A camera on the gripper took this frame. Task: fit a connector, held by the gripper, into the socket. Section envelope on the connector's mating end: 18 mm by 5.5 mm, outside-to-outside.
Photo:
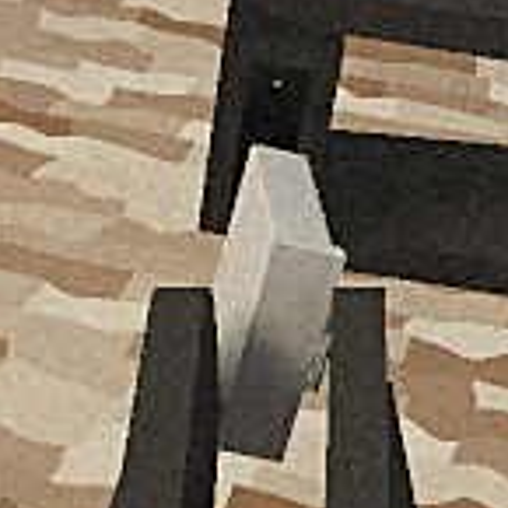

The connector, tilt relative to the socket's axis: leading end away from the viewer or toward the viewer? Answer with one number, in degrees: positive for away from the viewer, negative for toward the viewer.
16

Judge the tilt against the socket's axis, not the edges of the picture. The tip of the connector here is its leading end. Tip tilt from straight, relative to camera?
16° away from the camera.

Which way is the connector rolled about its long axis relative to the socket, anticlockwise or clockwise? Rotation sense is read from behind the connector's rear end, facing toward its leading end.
Clockwise

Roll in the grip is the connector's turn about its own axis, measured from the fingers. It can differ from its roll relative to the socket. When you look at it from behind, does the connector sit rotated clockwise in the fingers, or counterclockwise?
clockwise

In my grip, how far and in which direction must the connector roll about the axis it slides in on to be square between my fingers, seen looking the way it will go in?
17° counterclockwise

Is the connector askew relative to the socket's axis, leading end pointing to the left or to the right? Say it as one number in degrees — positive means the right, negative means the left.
-7

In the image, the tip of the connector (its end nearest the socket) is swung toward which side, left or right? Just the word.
left

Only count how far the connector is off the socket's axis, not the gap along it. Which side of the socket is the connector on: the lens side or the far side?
the far side

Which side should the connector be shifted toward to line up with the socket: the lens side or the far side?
the lens side
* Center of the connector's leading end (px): (255, 236)
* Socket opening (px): (267, 144)
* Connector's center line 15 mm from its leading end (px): (268, 302)
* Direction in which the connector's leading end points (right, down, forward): [-0.13, -0.48, 0.87]
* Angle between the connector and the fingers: 19 degrees
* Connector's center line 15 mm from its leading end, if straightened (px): (243, 340)
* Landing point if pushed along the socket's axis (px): (261, 183)
